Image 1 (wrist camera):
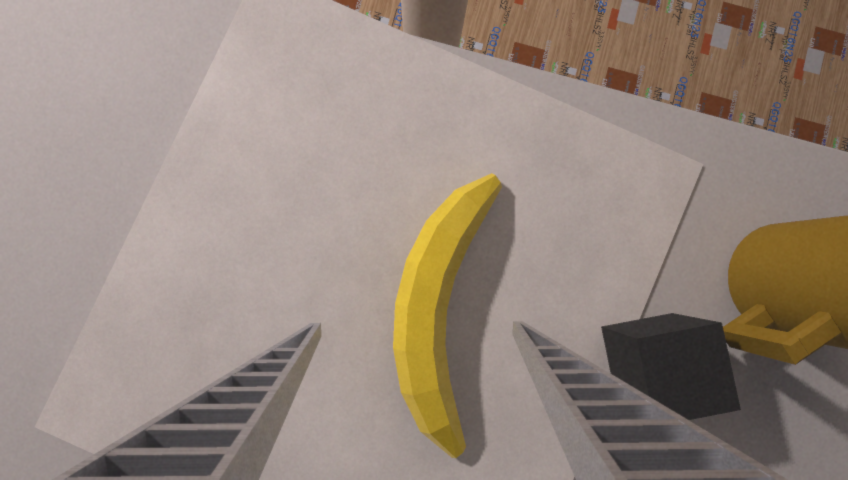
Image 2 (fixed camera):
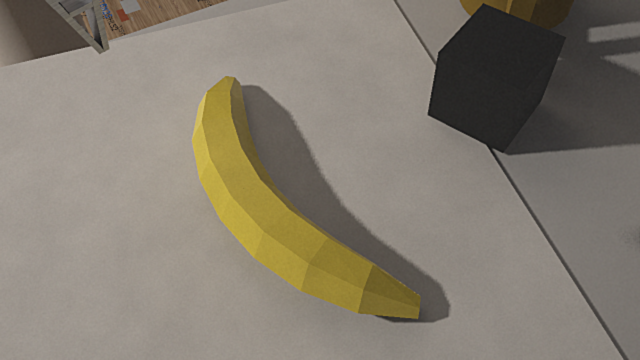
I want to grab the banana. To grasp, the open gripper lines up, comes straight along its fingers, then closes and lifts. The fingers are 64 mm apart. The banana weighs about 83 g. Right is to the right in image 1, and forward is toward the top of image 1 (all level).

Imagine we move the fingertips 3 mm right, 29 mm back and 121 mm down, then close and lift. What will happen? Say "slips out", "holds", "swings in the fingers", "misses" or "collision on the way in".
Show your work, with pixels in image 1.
Open fingertips: (369, 348) and (475, 347)
Their height above the table: 11 mm
Way in: clear.
The fingers overlap it by 17 mm from their tips.
Width at the pads: 31 mm
Once gripped, the pads press on it head-on.
Weight: about 83 g
Center of mass: (435, 308)
The pads can hold that.
Answer: holds
